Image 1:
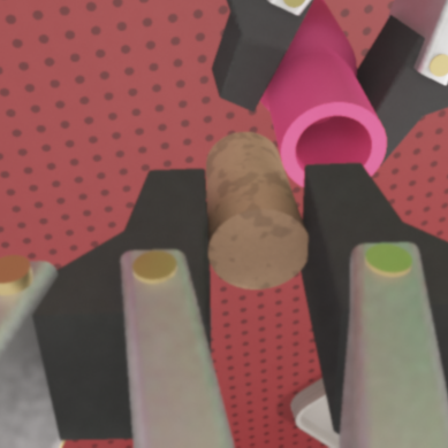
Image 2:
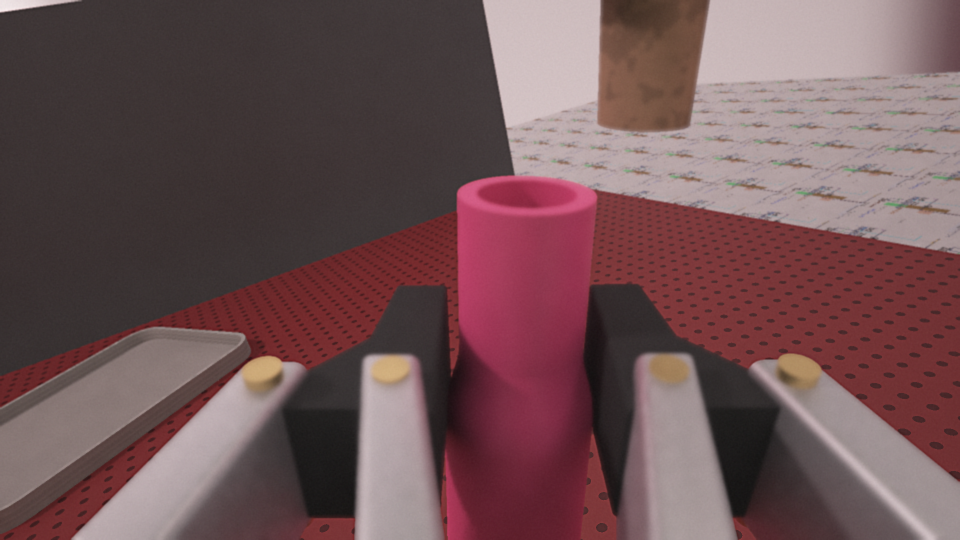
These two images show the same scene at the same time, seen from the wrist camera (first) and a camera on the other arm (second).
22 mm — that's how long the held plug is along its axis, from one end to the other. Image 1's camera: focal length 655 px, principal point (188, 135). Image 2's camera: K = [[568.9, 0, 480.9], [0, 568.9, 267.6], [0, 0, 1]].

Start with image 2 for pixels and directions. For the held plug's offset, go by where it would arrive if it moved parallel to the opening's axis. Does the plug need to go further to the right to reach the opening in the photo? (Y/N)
N

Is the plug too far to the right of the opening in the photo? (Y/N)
Y

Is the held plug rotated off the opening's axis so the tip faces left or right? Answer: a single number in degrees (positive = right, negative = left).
1

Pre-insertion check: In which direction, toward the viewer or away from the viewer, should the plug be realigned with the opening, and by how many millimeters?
Toward the viewer, 8.0 mm

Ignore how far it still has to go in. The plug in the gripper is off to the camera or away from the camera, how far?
Away from the camera, 8.0 mm.

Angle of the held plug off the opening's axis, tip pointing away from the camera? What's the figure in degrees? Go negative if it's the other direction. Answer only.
1
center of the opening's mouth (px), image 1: (333, 149)
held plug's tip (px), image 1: (243, 164)
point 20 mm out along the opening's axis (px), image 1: (359, 215)
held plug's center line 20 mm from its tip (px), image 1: (257, 240)
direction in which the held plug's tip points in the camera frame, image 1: [-0.02, -0.49, 0.87]
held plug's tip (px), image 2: (642, 123)
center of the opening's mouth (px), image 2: (526, 193)
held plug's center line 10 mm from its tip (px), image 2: (649, 45)
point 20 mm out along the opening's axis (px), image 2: (532, 32)
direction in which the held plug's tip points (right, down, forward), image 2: [0.02, 0.91, 0.41]
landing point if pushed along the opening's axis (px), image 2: (635, 183)
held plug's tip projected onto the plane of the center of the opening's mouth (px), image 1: (239, 139)

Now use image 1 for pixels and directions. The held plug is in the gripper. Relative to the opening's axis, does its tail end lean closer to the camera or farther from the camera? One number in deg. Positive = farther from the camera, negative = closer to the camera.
1
